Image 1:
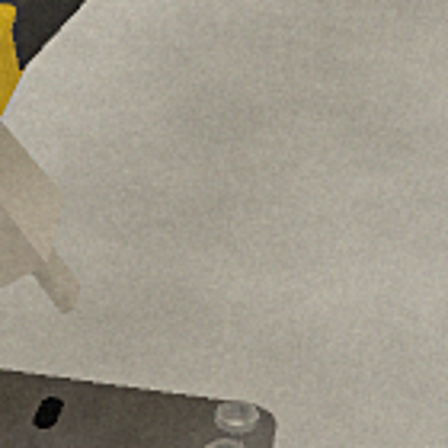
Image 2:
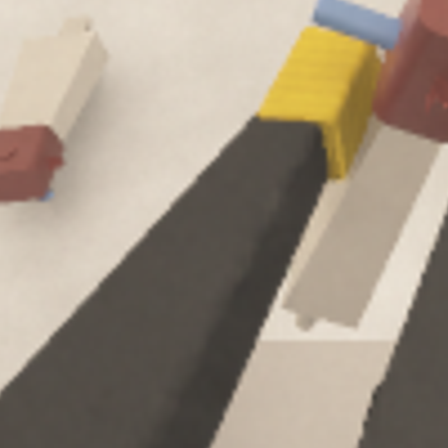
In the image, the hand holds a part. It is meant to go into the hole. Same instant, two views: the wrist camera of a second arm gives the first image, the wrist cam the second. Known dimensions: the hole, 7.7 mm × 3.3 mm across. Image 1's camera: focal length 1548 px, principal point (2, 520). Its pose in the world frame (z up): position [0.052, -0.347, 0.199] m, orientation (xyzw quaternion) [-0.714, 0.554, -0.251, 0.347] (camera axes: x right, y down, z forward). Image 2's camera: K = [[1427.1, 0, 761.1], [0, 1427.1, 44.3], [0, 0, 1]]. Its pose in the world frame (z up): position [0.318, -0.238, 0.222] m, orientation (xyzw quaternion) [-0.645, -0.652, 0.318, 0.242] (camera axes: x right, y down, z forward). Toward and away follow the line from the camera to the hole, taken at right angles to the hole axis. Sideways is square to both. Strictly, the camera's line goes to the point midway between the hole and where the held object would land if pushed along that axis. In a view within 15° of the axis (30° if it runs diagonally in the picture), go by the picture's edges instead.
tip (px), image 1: (71, 299)
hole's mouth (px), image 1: (48, 412)
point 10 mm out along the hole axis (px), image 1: (47, 352)
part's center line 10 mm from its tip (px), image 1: (28, 241)
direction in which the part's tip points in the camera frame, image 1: [0.58, 0.68, 0.46]
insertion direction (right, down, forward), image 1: [0.03, 0.77, 0.63]
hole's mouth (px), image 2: (381, 405)
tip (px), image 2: (308, 307)
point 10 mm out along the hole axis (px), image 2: (358, 359)
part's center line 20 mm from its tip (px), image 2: (363, 202)
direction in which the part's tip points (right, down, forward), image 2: [-0.48, 0.67, 0.57]
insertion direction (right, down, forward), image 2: [0.10, 0.73, 0.68]
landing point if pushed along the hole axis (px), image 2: (356, 400)
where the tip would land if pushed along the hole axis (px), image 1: (71, 419)

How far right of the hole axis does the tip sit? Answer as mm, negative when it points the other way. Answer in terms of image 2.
-2.4

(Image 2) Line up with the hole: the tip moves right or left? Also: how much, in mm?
2.4 mm right

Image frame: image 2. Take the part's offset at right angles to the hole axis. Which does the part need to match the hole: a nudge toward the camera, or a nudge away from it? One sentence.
It needs a nudge toward the camera.
